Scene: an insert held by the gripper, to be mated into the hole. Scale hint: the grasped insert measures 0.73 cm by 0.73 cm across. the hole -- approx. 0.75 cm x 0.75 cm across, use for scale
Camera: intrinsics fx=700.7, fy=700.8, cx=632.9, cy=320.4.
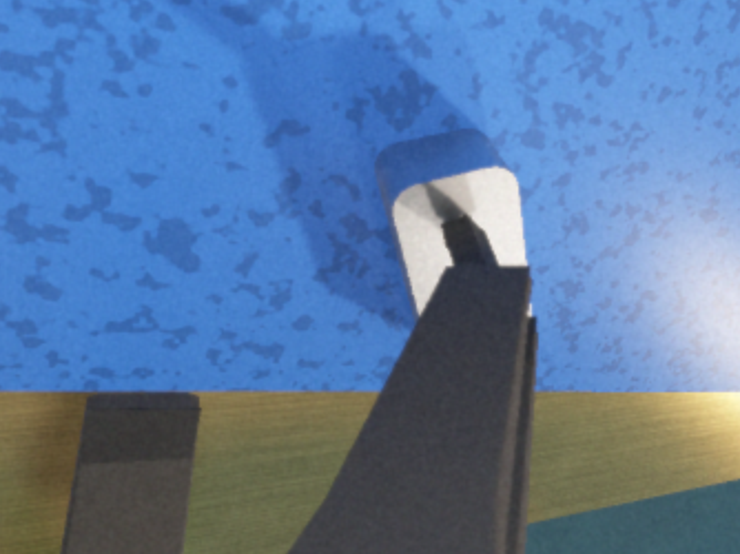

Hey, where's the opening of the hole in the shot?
(458, 232)
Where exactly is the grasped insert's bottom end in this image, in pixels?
(464, 231)
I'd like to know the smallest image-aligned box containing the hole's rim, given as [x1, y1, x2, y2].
[440, 215, 475, 248]
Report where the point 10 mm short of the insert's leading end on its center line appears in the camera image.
(472, 254)
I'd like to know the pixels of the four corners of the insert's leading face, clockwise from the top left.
(441, 231), (465, 212), (485, 231), (462, 250)
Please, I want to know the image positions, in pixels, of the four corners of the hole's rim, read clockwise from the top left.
(440, 223), (471, 215), (475, 240), (445, 248)
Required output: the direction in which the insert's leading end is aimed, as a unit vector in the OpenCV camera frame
[-0.37, -0.61, 0.70]
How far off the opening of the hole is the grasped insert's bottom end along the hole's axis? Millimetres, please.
2.7 mm
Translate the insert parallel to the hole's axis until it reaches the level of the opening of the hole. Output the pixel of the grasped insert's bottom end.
(460, 225)
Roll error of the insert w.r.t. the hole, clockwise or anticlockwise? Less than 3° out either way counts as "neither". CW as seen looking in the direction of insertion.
Anticlockwise
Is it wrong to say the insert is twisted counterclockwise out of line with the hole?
No
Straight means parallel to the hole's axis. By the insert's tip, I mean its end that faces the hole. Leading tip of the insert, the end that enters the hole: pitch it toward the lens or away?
Toward the lens
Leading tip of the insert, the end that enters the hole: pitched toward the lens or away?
Away
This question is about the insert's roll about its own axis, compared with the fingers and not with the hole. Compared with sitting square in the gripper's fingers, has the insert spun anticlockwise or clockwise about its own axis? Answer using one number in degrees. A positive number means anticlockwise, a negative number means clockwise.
31
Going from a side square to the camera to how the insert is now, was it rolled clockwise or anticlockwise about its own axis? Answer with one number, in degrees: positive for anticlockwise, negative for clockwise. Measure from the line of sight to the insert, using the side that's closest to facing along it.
23
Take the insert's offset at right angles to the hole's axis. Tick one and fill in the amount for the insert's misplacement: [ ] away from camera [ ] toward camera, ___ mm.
Toward camera, 1.6 mm
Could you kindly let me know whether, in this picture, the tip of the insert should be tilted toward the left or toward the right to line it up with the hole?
The tip should be tilted toward the left.
